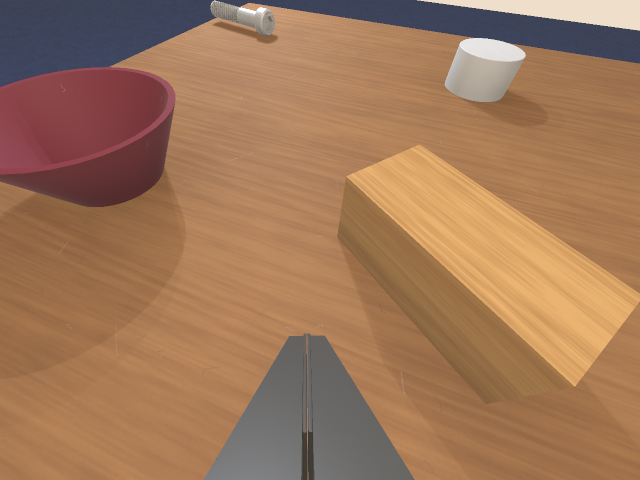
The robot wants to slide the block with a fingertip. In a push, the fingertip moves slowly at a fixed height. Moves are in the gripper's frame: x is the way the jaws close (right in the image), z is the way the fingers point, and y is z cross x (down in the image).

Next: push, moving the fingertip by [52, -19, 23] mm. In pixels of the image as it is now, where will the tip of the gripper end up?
[433, 271]

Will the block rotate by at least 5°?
No

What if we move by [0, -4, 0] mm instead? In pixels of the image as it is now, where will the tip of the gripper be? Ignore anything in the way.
[306, 341]
